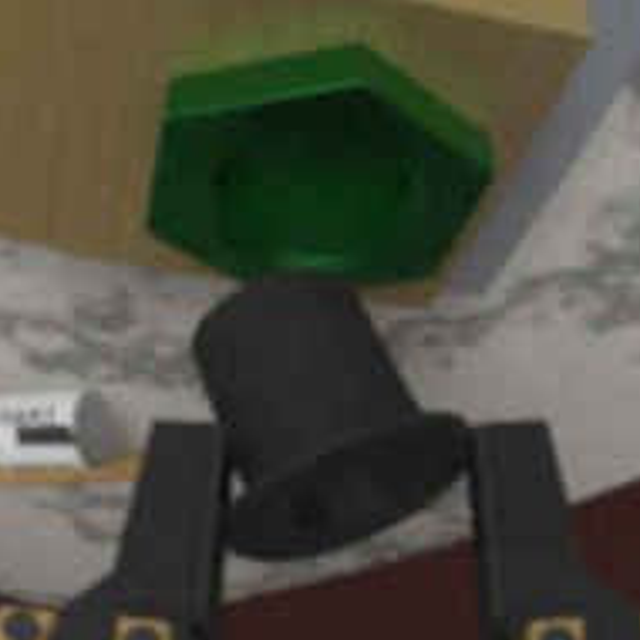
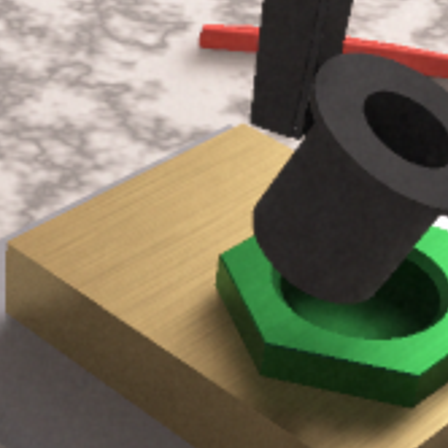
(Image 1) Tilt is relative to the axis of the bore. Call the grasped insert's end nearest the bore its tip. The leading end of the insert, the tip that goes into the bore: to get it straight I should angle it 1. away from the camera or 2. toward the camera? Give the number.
2
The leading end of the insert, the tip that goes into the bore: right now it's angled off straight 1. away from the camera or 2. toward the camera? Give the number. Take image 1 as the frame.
1
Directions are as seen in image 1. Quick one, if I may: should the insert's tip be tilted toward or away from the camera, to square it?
Toward
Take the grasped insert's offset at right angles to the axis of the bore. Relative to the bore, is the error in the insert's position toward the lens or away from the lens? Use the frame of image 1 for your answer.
Away from the lens
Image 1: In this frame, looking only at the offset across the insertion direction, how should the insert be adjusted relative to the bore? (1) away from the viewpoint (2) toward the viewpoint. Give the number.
2
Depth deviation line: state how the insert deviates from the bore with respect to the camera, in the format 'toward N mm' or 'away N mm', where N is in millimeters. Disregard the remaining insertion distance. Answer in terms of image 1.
away 13.1 mm
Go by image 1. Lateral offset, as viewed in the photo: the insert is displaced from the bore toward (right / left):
Left
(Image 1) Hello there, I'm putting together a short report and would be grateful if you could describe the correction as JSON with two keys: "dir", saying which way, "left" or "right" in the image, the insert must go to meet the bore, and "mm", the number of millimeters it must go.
{"dir": "right", "mm": 4.9}
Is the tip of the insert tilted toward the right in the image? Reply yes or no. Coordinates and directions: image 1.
no
